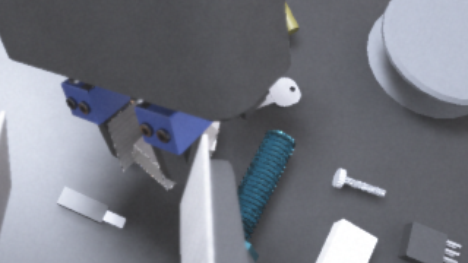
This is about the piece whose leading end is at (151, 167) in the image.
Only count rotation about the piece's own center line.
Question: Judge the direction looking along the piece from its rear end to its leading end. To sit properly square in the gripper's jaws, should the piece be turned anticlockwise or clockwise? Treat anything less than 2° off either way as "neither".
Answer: clockwise
